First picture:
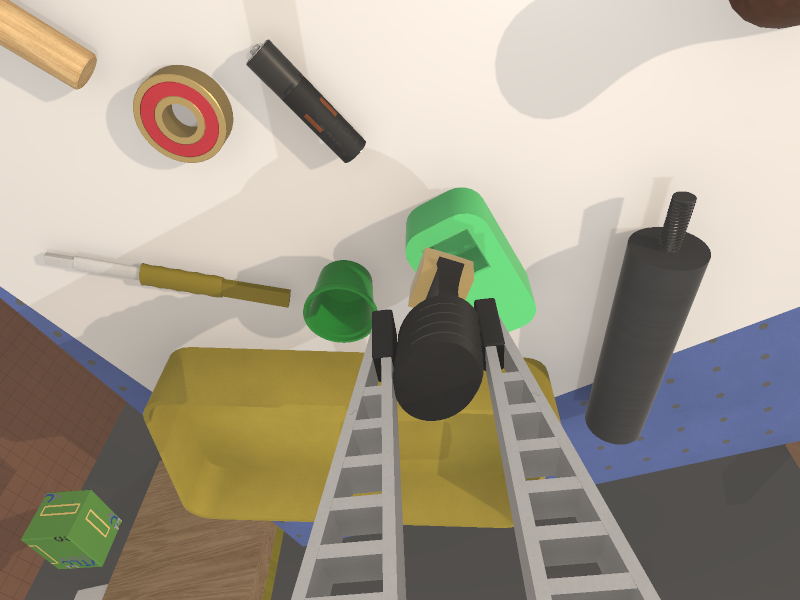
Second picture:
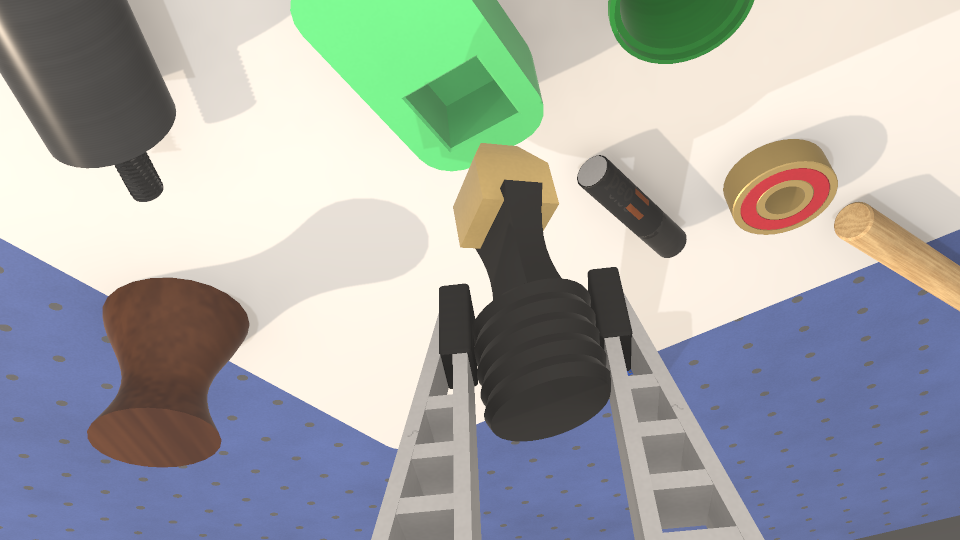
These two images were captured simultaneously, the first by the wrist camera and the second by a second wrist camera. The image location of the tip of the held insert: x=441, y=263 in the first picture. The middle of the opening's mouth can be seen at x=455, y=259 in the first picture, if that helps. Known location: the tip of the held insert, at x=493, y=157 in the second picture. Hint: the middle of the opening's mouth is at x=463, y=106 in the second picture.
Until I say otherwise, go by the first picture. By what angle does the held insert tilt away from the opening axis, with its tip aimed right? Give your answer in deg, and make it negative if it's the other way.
2.9

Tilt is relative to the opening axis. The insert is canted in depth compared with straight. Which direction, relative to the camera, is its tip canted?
Away from the camera

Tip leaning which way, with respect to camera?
Away from the camera.

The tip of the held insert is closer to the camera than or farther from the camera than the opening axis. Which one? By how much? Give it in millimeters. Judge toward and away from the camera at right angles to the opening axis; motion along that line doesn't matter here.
closer, 7 mm

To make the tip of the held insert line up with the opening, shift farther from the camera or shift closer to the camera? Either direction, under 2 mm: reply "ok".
farther

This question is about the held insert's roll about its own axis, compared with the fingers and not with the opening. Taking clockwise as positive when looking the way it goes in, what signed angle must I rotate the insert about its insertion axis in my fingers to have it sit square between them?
-23.6°

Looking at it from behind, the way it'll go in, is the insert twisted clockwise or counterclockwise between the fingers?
clockwise

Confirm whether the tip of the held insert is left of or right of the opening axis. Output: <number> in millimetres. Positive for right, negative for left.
-5

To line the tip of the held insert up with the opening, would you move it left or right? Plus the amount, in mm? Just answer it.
right, 5 mm

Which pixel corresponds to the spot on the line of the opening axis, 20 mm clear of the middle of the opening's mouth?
x=458, y=294

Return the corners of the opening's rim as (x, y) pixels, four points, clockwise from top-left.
x=421, y=252, x=466, y=230, x=489, y=266, x=445, y=286

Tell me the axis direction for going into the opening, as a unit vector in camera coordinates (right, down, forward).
[0.02, -0.64, 0.77]

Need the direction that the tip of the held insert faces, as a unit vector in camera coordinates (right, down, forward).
[0.08, -0.56, 0.83]

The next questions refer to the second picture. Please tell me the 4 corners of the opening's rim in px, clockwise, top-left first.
x=405, y=98, x=476, y=57, x=518, y=113, x=451, y=149

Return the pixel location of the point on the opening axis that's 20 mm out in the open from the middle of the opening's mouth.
x=470, y=167

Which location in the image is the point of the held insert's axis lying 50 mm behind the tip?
x=537, y=355

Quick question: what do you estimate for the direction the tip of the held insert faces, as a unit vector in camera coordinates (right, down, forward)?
[-0.16, -0.83, 0.54]

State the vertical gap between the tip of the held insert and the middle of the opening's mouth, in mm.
11 mm

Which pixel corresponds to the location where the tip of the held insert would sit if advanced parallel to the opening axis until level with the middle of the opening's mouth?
x=488, y=126

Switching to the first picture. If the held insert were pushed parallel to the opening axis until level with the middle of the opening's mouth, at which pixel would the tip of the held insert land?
x=440, y=245

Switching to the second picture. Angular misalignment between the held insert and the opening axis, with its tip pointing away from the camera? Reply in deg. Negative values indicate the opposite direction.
-6.4

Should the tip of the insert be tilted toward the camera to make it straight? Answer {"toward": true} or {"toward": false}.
{"toward": false}
